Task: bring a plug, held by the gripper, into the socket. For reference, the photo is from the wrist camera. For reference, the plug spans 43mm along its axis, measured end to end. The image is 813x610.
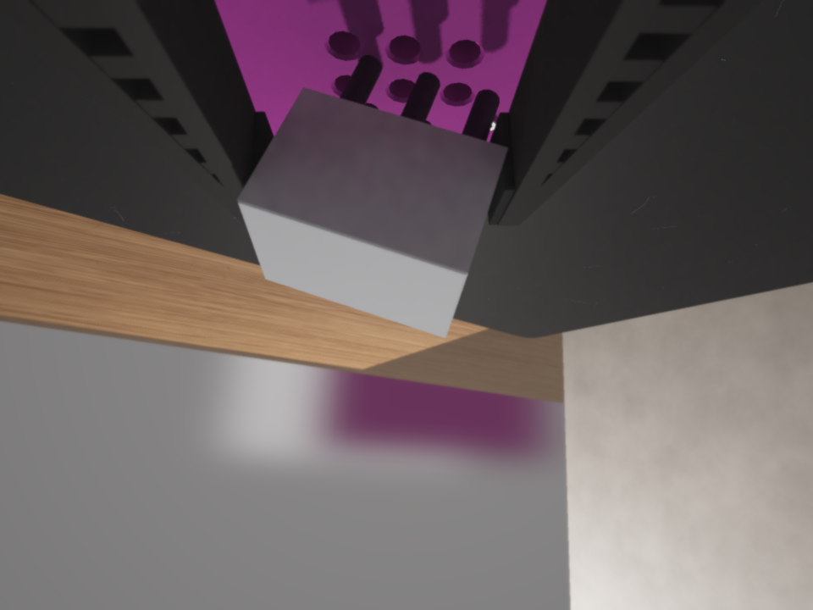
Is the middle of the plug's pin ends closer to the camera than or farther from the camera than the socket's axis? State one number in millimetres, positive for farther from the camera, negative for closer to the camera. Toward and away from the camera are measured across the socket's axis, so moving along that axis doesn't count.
0.1
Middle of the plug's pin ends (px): (425, 105)
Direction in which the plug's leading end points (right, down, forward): [0.31, -0.85, 0.43]
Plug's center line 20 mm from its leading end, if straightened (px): (421, 192)

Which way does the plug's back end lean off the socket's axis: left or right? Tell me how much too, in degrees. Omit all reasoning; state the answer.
15 degrees left

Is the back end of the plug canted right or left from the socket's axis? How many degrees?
15 degrees left
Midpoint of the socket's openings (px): (403, 71)
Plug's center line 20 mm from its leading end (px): (394, 178)
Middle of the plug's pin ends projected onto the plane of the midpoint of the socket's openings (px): (427, 73)

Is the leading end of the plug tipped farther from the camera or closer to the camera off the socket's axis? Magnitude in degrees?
9 degrees farther

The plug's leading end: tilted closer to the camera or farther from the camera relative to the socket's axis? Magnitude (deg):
9 degrees farther

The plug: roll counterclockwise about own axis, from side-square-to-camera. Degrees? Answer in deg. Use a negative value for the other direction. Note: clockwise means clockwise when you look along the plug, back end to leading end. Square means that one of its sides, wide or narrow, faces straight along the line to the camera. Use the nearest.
12
